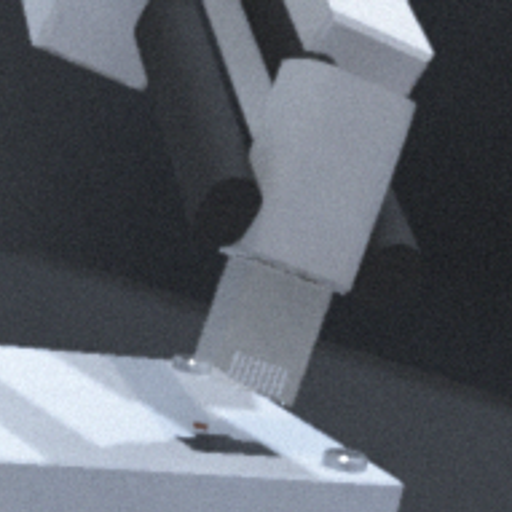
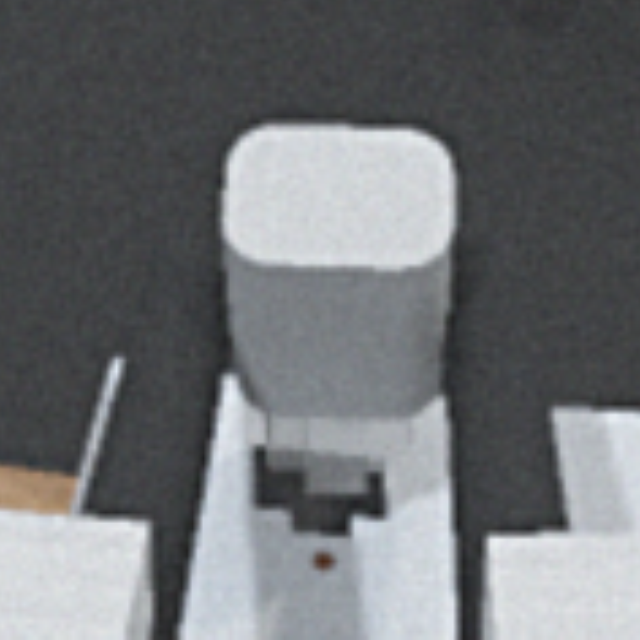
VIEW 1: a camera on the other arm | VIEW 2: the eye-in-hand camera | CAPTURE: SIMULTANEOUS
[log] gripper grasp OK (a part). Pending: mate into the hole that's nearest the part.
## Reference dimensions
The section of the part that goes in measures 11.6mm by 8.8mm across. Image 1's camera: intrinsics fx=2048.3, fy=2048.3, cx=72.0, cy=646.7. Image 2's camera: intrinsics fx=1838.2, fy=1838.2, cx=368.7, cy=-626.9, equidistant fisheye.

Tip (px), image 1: [240, 388]
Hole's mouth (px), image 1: [227, 446]
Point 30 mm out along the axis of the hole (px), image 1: [274, 203]
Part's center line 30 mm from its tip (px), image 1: [324, 152]
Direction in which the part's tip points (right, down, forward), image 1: [-0.33, 0.94, 0.12]
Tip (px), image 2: [338, 439]
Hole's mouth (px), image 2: [320, 483]
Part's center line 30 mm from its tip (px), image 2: [338, 259]
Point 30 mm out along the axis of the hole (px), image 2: [409, 284]
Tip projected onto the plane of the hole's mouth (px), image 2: [318, 483]
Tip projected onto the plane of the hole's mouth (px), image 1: [228, 446]

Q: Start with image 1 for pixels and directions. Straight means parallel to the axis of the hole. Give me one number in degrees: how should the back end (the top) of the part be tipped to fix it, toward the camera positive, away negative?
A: +13°

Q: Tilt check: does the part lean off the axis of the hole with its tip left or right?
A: Left

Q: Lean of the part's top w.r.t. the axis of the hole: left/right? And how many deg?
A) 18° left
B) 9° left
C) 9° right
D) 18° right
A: C

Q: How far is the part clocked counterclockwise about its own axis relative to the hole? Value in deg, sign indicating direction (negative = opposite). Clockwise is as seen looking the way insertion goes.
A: -3

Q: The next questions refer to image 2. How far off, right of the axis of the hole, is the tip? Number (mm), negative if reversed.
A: -0.1
